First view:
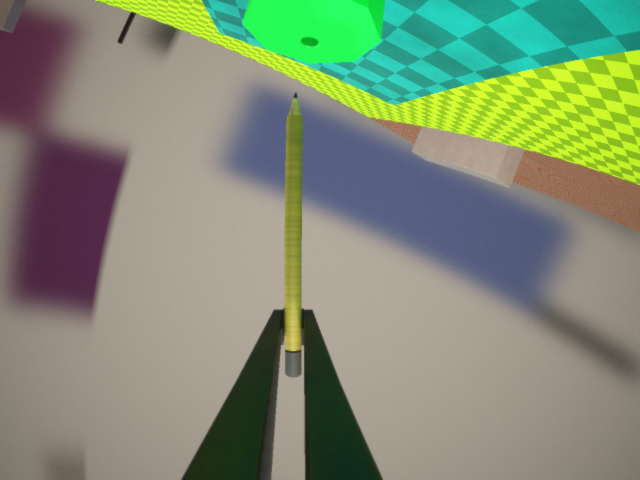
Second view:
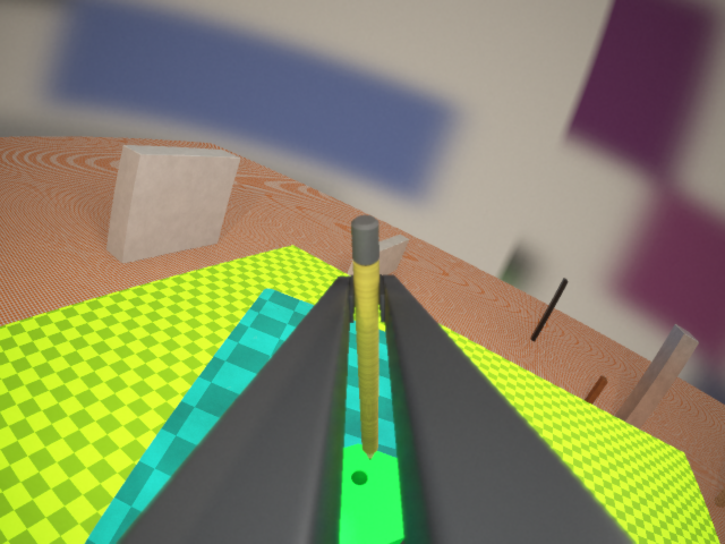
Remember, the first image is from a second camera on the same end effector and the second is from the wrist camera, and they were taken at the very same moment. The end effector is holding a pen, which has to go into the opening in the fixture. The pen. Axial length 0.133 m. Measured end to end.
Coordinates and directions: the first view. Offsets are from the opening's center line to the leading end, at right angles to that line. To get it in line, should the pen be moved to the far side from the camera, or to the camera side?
To the far side from the camera, 4.5 mm.
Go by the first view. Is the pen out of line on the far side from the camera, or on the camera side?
On the camera side, 4.5 mm.
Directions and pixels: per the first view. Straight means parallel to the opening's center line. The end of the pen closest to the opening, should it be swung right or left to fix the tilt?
It should be swung right.
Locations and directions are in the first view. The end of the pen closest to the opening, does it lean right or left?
It leans left.
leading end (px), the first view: (295, 92)
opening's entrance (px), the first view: (309, 42)
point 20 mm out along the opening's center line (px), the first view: (303, 74)
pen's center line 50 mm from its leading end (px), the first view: (293, 195)
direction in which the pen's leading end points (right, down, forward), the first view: [0.01, -1.00, 0.02]
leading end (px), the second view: (370, 459)
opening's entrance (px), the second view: (359, 477)
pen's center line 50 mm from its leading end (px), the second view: (369, 403)
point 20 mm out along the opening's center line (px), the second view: (363, 462)
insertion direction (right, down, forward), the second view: [-0.12, 0.80, 0.59]
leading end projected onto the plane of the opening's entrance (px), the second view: (362, 484)
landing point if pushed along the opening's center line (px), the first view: (307, 37)
